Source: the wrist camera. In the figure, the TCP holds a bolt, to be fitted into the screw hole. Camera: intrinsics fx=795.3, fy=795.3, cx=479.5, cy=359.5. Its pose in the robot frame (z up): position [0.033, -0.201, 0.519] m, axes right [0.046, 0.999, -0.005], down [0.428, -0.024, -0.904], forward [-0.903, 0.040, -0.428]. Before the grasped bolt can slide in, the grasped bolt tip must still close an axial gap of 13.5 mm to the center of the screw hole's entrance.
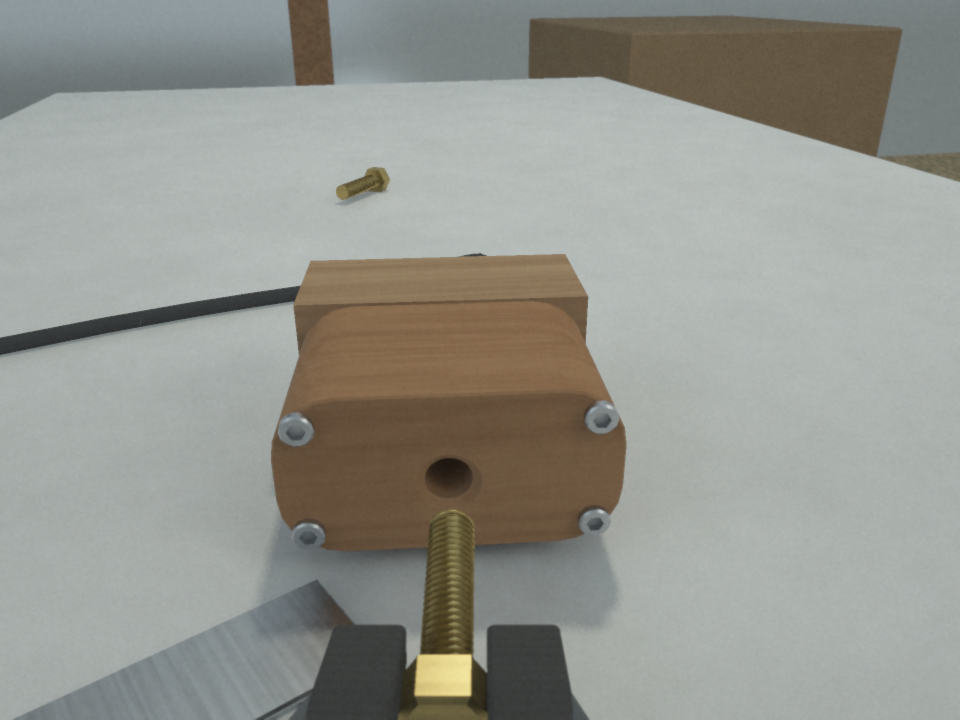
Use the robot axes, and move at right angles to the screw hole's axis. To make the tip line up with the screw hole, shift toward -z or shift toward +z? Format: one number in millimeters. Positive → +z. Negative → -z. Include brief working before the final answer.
Move to the right ≈ 0.0 mm, along [-0.03, 1.00, 0.03]
Move further from the camera ≈ 0.4 mm, along [0.00, 0.03, -1.00]
z: 0.0 × 0.03 + 0.4 × -1.0 = -0.4 mm
=> -0.4
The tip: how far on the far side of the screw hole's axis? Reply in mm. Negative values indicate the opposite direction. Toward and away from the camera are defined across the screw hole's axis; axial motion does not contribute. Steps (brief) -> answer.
Tip at (451, 525), screw hole at (449, 483)
Gap along the axis ≈ 13.5 mm
Pushed straight in, it lands at (449, 481)
Its miss has a component of 1.9 px nearer to the camera
Scale that way ≈ 4.46 px/mm
Offset = 1.9 / 4.46 = 0.4 mm
=> -0.4
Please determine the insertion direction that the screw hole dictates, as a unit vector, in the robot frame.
[-1.00, -0.03, 0.00]
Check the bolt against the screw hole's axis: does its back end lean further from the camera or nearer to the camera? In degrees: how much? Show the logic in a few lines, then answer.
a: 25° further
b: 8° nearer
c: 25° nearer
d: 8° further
If it were straight, the bolt would be seen about 37° from end-on
It's seen about 45° from end-on
Its back end leans 45 - 37 = 8° further from the camera, so its tip points nearer to the camera
=> d
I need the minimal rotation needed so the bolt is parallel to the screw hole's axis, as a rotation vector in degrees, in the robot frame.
[0, -8, 4]
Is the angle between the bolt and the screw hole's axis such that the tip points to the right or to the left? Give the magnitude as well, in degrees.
right, 4°
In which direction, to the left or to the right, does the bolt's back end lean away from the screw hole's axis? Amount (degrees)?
left, 4°
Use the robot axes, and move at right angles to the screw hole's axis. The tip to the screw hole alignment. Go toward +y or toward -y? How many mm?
0.0 mm
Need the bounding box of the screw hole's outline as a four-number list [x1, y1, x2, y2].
[424, 462, 473, 503]
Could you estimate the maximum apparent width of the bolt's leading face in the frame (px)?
44 px
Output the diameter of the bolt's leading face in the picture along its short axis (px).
32 px
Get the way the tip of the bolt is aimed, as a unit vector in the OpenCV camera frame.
[0.00, -0.54, 0.84]
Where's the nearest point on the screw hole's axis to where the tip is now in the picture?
(452, 527)
